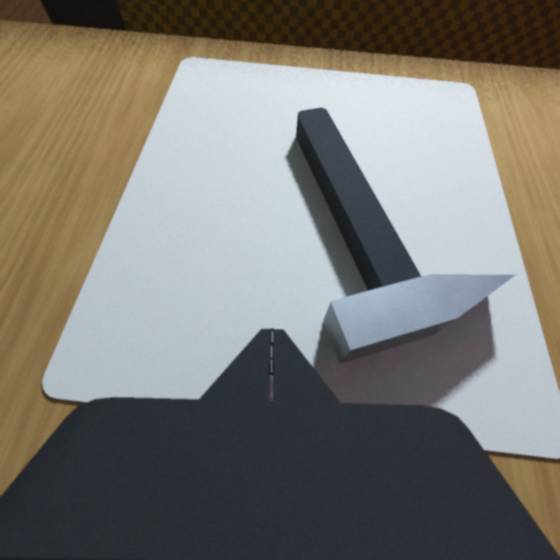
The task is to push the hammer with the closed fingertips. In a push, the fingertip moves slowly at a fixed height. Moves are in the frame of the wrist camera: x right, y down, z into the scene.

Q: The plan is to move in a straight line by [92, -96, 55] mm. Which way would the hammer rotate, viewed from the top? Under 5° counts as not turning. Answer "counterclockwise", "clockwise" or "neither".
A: clockwise
